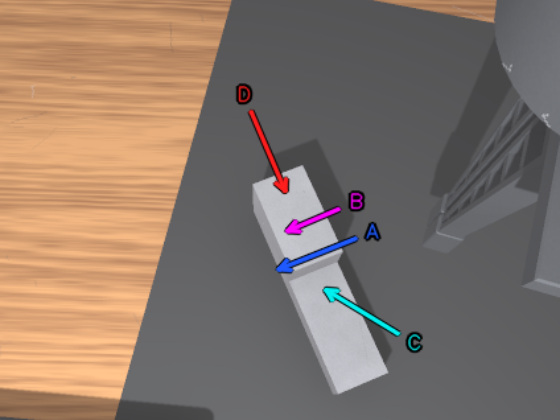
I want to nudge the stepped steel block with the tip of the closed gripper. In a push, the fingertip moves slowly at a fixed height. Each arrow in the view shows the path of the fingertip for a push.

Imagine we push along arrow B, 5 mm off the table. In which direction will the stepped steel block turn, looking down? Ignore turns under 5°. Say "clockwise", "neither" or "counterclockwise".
counterclockwise

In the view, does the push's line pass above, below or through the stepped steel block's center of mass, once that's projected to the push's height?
Above it

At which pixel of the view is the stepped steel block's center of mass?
[309, 266]

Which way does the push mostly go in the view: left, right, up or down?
left

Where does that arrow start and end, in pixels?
From [338, 209] to [287, 230]
